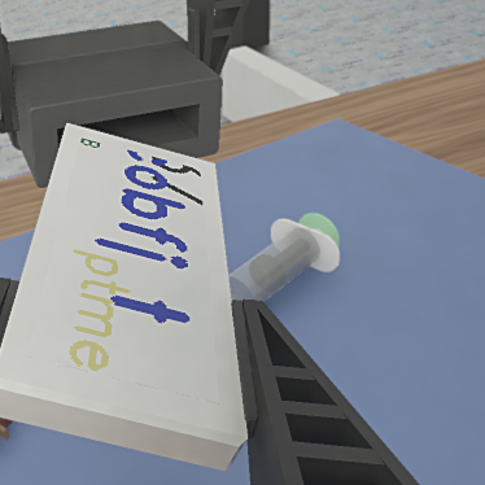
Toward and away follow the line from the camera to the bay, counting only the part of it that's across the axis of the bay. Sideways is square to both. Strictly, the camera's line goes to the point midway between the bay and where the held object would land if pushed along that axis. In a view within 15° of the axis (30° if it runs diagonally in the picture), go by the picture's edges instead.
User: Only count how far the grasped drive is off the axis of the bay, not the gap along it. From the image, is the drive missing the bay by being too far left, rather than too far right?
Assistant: Yes
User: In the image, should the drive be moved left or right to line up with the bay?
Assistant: Right
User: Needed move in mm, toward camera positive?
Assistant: -2.3 mm
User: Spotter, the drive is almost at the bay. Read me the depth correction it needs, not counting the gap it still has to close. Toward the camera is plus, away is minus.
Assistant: -2.3 mm
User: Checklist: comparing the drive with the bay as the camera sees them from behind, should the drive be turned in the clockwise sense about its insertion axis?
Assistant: No
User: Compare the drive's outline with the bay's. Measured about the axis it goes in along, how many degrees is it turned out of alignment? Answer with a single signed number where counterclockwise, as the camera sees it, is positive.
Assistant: -17 degrees
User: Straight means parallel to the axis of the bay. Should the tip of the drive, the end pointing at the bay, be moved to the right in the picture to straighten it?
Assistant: No
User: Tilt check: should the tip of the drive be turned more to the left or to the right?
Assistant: left
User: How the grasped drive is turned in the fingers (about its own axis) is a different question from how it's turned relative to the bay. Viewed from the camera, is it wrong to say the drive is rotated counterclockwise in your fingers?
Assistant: Yes
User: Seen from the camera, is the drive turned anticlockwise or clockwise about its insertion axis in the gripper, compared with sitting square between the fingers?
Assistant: Clockwise
